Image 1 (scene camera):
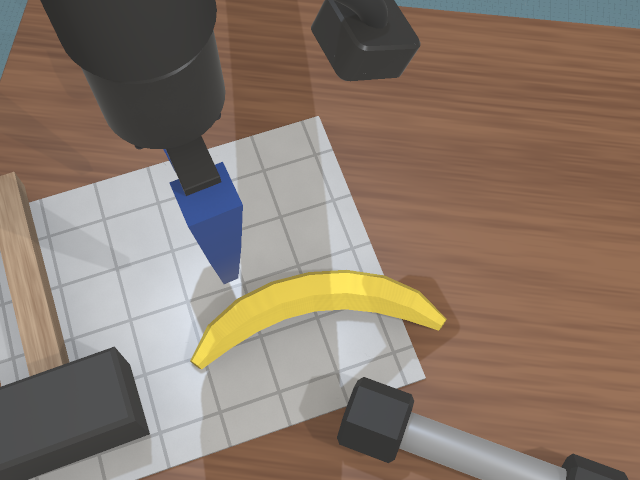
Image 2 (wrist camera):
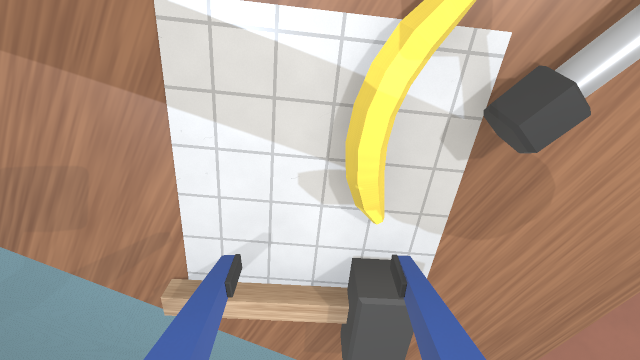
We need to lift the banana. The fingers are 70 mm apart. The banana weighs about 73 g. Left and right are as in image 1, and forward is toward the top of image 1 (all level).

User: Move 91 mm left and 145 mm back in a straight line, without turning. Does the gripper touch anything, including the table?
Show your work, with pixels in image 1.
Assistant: Path of the gripper's tip: [204, 221] to [16, 469]
Height above the table: 99 mm to 99 mm
Nothing is in the way.
Answer: No
